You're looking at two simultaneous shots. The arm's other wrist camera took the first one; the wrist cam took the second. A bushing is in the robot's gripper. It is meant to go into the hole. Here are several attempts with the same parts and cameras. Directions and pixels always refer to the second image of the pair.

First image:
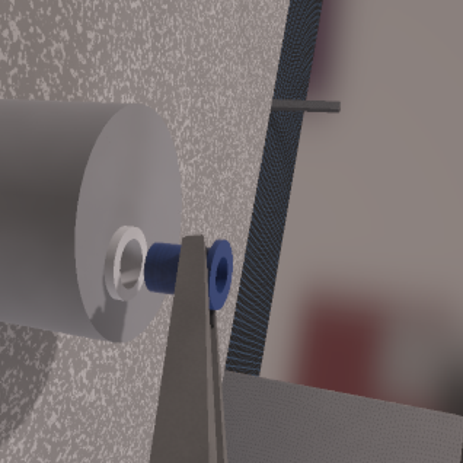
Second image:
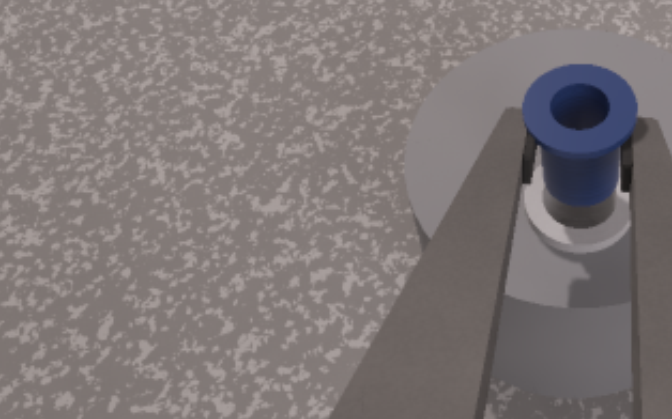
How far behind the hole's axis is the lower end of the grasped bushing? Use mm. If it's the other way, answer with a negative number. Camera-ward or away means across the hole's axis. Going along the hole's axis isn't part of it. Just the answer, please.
0.1
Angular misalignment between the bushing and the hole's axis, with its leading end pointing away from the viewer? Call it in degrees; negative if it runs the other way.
1
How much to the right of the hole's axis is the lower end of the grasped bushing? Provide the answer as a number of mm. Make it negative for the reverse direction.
0.0
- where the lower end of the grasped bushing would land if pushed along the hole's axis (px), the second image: [579, 195]
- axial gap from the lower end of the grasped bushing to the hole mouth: 8.5 mm

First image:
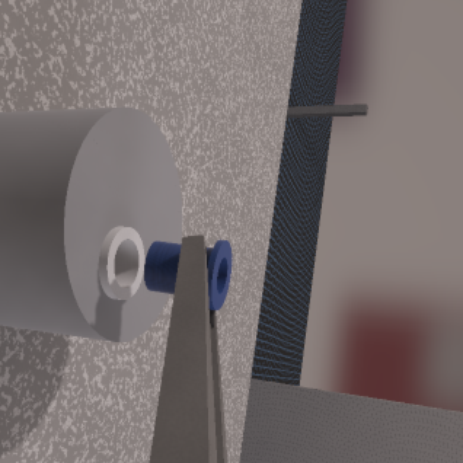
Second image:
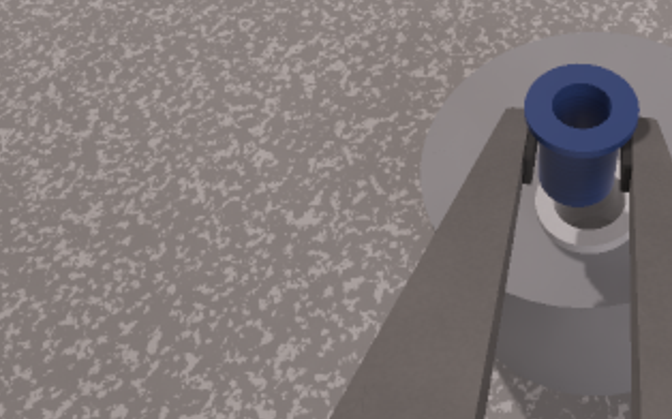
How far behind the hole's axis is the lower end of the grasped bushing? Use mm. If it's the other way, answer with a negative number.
-1.6
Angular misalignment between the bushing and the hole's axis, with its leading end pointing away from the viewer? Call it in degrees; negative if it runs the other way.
0
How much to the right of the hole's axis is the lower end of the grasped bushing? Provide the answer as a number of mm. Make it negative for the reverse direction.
-2.3
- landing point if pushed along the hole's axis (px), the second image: [579, 204]
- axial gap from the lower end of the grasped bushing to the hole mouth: 11.7 mm

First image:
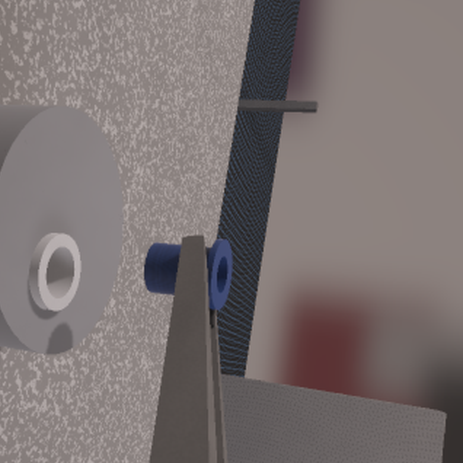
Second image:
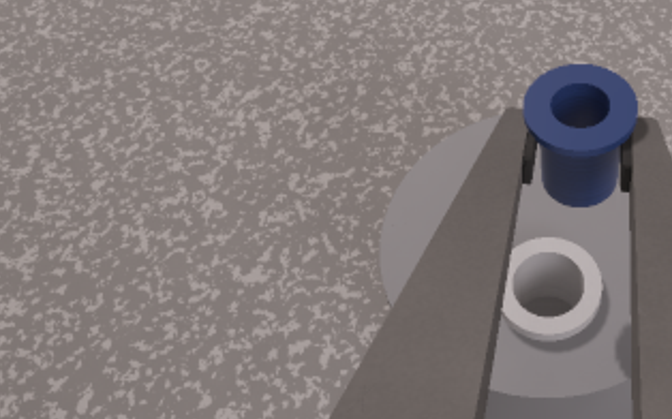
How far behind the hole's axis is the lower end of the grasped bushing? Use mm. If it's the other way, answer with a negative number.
11.0
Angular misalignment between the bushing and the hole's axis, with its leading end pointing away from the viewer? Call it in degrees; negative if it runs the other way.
1
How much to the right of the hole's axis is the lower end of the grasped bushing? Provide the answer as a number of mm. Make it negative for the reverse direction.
5.8
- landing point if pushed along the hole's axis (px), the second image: [575, 243]
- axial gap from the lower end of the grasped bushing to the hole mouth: 27.1 mm

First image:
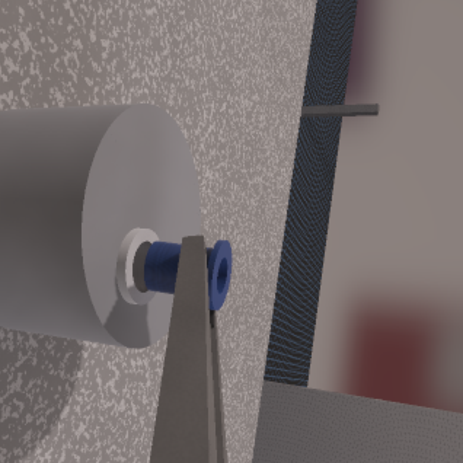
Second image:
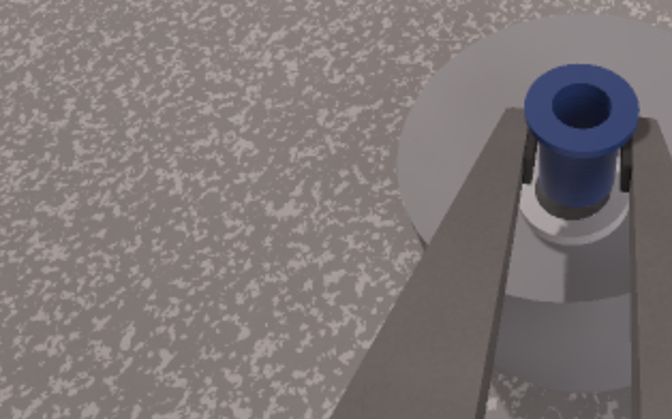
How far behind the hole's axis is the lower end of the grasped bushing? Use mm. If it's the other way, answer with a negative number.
1.3
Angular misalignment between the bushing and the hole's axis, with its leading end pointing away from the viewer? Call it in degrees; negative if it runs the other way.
-1
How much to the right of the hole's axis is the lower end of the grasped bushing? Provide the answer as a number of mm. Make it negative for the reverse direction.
1.0
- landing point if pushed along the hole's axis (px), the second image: [577, 180]
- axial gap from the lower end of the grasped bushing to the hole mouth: 2.3 mm
